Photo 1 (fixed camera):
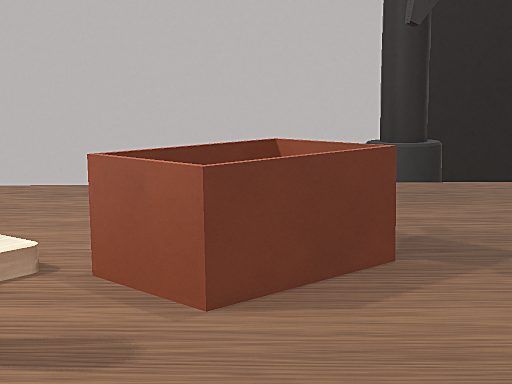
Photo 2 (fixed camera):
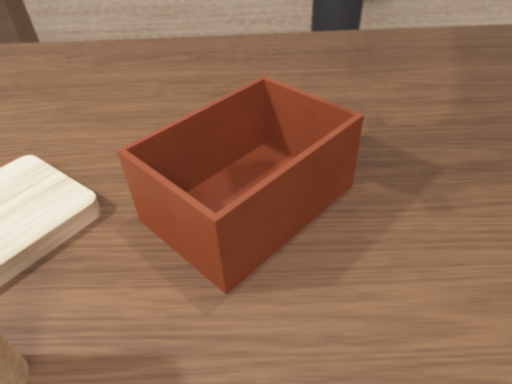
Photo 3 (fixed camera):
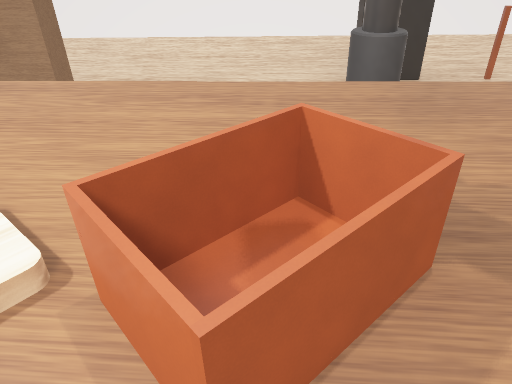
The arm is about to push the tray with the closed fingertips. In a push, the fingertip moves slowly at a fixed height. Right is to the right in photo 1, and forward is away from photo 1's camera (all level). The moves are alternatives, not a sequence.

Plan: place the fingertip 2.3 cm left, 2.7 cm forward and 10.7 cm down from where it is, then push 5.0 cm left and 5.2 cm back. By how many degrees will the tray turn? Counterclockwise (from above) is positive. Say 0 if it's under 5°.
0

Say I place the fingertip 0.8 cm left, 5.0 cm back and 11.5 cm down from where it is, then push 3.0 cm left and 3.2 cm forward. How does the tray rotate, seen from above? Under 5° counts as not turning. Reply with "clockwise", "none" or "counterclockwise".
counterclockwise

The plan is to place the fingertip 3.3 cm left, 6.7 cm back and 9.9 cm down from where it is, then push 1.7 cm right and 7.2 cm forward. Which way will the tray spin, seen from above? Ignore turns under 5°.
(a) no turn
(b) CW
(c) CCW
c

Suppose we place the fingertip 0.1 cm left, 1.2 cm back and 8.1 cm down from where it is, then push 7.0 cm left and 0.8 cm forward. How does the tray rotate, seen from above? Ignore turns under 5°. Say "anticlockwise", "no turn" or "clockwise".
anticlockwise

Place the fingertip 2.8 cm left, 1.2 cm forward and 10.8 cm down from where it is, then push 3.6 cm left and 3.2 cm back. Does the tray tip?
No.

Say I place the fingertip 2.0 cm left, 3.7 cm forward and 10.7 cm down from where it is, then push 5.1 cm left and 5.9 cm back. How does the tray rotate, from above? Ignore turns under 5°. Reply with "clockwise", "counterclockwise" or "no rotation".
no rotation

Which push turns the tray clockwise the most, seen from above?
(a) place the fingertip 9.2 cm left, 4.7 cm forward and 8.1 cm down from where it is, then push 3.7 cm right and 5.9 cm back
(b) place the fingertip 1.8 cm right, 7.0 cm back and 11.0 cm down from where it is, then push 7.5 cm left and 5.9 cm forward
(a)

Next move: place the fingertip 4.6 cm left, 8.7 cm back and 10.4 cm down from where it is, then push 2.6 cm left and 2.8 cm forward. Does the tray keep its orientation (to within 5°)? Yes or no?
Yes

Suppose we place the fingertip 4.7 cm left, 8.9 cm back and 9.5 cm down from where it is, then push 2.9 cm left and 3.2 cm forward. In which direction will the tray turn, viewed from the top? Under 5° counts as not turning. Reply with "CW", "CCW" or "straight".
straight

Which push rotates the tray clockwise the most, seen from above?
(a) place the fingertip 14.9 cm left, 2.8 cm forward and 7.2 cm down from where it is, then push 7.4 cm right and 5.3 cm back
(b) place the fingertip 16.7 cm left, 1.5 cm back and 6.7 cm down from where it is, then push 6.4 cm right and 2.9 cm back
(a)
